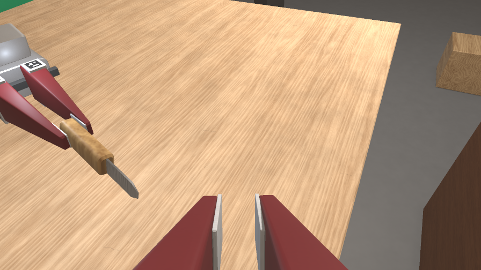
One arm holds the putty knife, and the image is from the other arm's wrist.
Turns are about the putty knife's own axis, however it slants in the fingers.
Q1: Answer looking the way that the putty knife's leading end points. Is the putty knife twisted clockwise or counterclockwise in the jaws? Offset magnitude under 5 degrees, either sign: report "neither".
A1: counterclockwise
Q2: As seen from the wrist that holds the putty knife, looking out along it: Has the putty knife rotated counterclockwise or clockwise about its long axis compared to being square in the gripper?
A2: counterclockwise
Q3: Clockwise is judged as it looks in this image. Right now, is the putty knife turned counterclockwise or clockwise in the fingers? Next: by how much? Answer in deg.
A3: 11 degrees clockwise
